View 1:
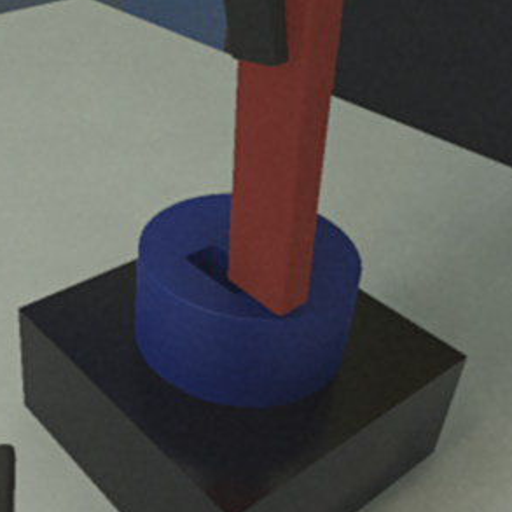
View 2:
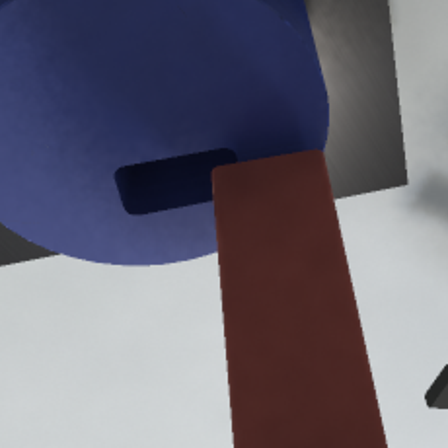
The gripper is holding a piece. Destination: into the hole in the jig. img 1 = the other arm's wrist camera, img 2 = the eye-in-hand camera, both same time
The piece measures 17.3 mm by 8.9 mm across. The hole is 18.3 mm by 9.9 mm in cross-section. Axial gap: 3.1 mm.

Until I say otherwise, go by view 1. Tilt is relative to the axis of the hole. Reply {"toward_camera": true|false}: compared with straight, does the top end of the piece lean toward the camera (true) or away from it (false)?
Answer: {"toward_camera": true}
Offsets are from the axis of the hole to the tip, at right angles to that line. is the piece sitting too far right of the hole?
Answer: yes
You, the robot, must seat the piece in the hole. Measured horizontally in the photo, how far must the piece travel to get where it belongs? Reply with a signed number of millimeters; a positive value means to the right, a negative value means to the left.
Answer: -10.0 mm
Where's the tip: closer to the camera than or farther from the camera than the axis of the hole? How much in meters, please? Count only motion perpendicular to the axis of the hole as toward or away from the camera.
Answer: Closer, 0.0093 m
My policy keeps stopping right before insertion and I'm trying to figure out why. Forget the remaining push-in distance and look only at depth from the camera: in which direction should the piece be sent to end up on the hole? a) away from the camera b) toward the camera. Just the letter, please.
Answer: a
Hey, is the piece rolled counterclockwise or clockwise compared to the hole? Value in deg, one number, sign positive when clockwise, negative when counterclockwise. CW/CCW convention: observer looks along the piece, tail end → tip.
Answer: 1
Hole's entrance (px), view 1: (224, 268)
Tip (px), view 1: (266, 287)
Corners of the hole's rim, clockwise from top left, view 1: (182, 257), (213, 243), (267, 280), (236, 295)
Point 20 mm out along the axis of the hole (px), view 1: (232, 195)
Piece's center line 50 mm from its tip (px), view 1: (283, 79)
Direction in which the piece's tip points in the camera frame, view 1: [0.03, 0.80, 0.60]
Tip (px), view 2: (271, 178)
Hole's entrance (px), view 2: (180, 182)
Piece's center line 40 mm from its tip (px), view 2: (302, 388)
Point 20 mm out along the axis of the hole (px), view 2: (182, 267)
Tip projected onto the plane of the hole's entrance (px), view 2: (269, 167)
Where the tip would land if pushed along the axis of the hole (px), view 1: (264, 298)
